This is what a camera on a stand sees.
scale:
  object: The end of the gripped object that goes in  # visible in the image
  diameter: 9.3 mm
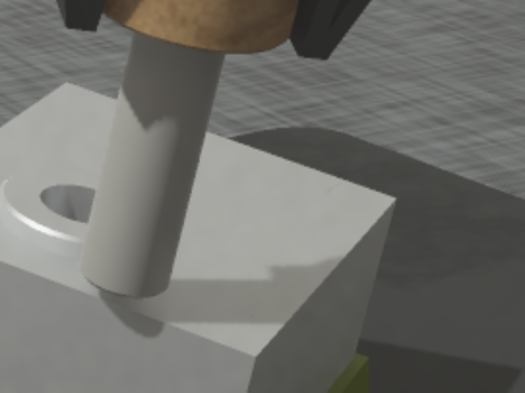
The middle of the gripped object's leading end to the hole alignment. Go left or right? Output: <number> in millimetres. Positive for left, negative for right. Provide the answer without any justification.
6
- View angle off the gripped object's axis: 65°
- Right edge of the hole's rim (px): (127, 214)
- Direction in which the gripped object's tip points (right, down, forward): [-0.23, 0.94, 0.26]
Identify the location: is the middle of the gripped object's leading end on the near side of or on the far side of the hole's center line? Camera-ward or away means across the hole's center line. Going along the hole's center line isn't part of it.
Near side
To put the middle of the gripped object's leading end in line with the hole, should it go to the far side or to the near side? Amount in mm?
Far side, 17 mm
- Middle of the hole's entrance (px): (83, 204)
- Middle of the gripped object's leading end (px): (122, 279)
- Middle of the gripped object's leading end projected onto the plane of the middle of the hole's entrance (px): (122, 280)
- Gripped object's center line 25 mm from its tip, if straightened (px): (177, 50)
